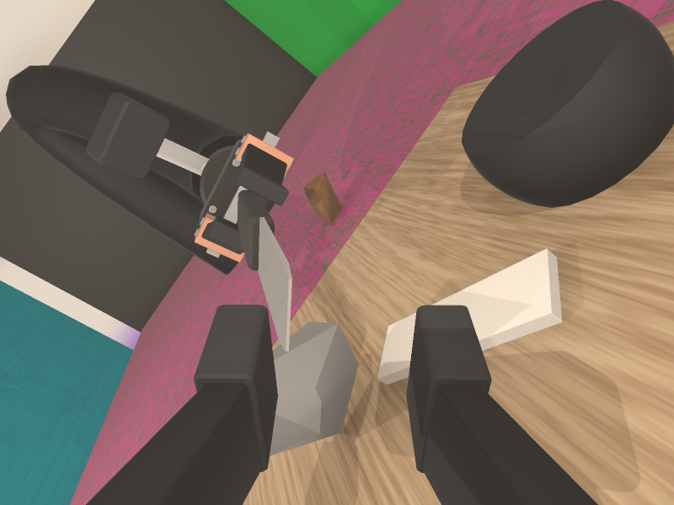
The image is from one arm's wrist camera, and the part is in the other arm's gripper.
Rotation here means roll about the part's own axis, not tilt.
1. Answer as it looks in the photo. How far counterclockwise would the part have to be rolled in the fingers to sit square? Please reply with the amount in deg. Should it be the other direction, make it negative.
-25.4

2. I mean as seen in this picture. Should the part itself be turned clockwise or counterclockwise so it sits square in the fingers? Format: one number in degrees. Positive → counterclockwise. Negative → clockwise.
-25.4
